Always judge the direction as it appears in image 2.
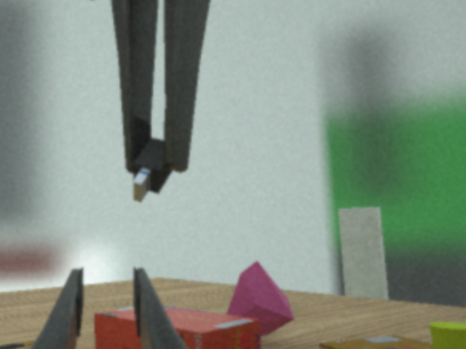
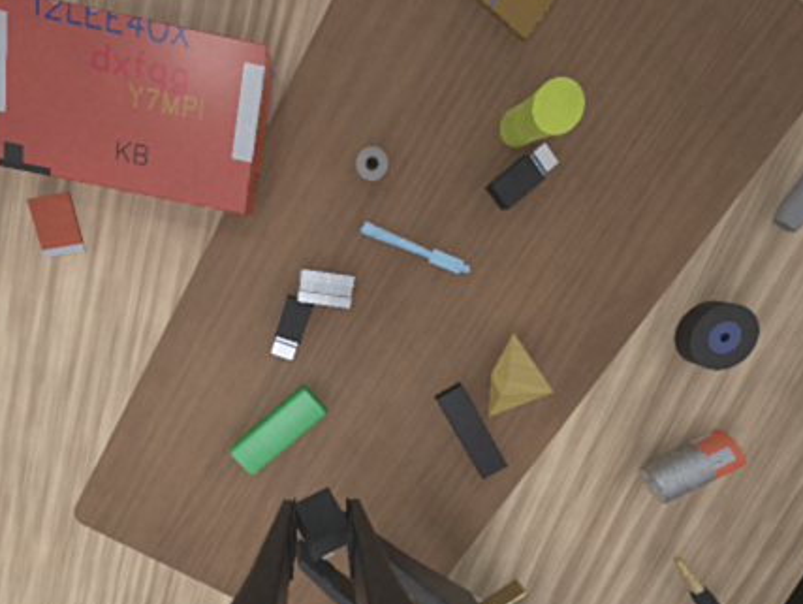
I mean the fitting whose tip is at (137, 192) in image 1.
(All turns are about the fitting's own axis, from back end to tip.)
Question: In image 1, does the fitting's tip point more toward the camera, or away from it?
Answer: toward
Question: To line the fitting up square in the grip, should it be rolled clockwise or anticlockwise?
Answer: clockwise
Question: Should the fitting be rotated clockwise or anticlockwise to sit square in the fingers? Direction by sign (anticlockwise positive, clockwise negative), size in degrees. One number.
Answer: -27
